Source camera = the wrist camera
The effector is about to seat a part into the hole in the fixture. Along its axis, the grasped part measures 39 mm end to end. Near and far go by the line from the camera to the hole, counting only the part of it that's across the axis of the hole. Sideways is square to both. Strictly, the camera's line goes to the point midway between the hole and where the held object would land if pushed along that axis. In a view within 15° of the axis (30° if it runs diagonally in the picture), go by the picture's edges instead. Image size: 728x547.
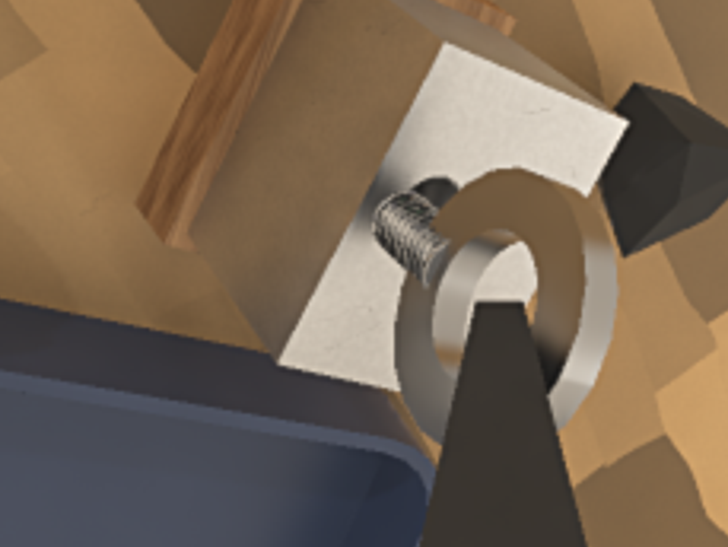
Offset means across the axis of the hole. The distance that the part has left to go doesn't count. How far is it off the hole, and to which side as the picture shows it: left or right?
3.6 mm to the left
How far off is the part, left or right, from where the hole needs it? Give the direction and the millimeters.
3.6 mm left
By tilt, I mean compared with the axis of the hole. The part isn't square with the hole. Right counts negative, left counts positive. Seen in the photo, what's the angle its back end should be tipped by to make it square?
2°
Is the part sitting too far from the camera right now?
No
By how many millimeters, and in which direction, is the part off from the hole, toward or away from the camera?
2.7 mm toward the camera
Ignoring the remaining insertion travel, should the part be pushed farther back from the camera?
Yes.
